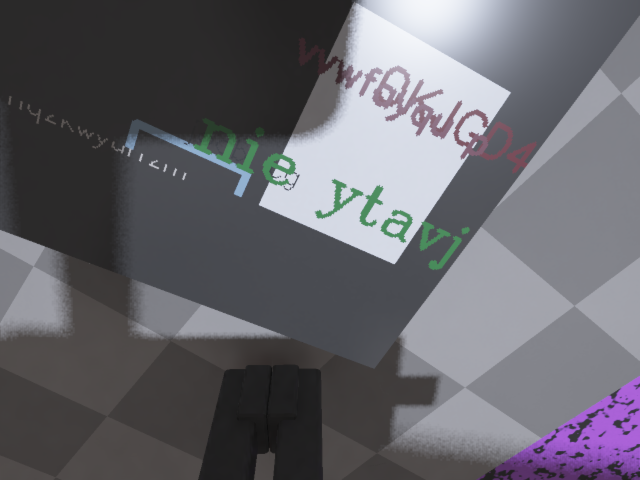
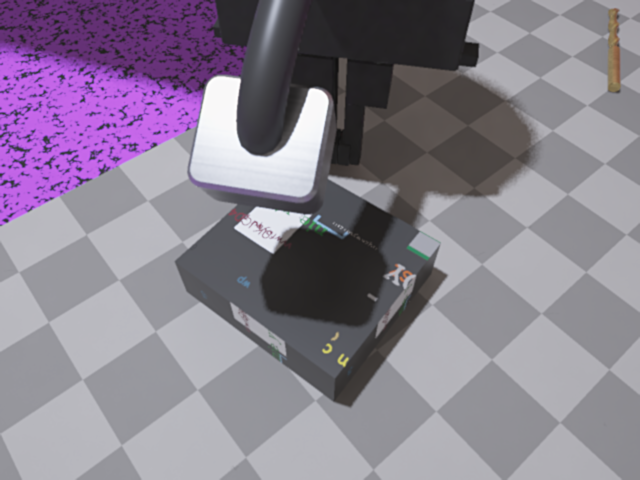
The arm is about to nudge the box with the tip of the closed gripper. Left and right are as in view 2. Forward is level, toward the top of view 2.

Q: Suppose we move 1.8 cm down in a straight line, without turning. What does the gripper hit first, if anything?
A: The table
